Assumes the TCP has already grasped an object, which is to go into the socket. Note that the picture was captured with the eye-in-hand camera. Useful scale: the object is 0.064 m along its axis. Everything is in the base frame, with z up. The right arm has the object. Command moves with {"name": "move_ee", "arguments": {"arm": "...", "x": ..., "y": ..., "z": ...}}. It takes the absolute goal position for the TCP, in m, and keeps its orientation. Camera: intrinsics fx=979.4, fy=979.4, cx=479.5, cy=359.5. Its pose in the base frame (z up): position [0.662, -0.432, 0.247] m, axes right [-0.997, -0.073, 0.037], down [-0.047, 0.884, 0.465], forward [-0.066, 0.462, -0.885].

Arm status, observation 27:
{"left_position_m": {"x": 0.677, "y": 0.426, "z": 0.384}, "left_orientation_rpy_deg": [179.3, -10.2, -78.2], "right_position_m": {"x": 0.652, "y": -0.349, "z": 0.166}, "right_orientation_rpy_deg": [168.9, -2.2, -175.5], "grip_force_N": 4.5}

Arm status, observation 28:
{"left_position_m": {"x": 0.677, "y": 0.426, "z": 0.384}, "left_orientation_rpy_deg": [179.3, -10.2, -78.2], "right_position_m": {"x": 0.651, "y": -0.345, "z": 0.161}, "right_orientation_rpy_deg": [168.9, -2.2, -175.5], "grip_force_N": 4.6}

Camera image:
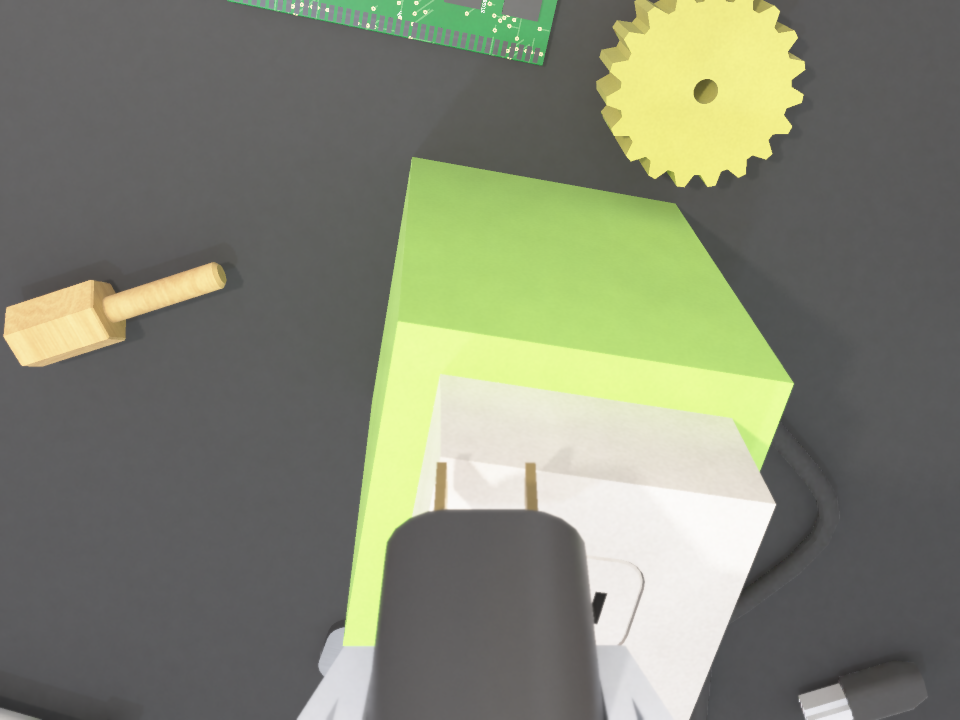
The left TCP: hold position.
{"name": "move_ee", "arguments": {"arm": "left", "x": 0.677, "y": 0.426, "z": 0.384}}
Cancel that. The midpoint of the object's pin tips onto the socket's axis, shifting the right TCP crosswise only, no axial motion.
{"name": "move_ee", "arguments": {"arm": "right", "x": 0.637, "y": -0.317, "z": 0.161}}
